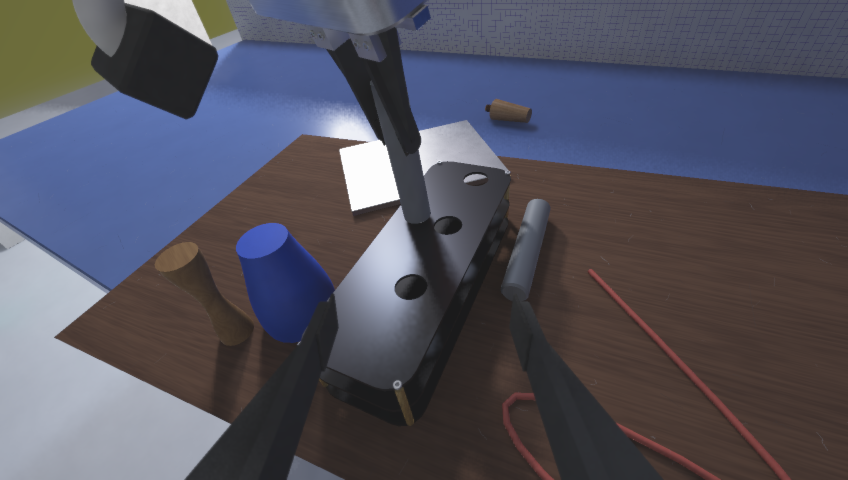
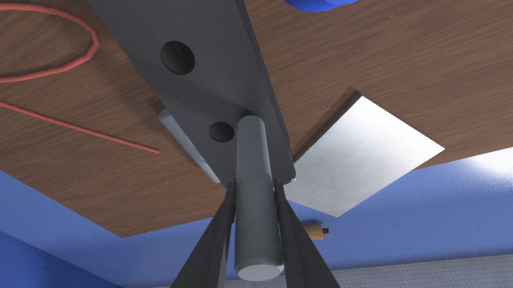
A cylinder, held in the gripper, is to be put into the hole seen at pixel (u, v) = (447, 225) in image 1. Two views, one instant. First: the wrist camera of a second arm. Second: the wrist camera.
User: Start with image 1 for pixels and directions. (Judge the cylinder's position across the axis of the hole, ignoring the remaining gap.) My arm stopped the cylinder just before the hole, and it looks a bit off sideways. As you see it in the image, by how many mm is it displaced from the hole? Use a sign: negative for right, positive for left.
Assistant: +22.7 mm
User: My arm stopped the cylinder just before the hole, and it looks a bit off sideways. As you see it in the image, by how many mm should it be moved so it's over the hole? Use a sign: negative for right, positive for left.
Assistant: -22.7 mm
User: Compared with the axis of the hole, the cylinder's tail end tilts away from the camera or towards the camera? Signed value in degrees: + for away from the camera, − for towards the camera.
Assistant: +1
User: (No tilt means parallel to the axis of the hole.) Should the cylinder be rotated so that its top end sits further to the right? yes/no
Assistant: yes
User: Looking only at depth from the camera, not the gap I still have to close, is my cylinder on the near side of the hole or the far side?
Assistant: It's on the far side.
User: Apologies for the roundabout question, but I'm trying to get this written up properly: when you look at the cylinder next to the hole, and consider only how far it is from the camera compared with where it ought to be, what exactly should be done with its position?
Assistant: Move it closer to the camera
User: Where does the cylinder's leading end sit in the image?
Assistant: [417, 216]
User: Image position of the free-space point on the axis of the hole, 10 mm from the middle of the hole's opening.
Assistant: [447, 215]
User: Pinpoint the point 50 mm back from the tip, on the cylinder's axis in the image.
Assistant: [405, 162]
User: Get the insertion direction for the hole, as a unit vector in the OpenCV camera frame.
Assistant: [0.11, 0.72, 0.68]
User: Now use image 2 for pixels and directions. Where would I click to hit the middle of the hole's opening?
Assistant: [221, 132]
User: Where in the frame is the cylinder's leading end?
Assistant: [250, 125]
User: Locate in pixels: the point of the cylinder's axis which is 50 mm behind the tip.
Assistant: [253, 170]
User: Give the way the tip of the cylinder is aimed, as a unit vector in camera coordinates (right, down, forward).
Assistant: [-0.05, -0.65, 0.76]
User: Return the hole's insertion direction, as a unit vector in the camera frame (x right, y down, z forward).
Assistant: [0.00, -0.67, 0.75]
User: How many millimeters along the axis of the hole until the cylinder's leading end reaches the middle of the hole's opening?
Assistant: 1.7 mm
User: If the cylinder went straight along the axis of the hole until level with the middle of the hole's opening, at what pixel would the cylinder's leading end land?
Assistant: [250, 124]
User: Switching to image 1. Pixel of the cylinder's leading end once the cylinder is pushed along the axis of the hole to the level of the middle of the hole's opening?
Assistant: [418, 218]
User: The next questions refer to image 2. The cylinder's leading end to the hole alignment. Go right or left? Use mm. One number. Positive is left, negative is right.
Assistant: +23.3
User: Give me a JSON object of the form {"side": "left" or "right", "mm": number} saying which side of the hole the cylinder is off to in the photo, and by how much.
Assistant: {"side": "right", "mm": 23.3}
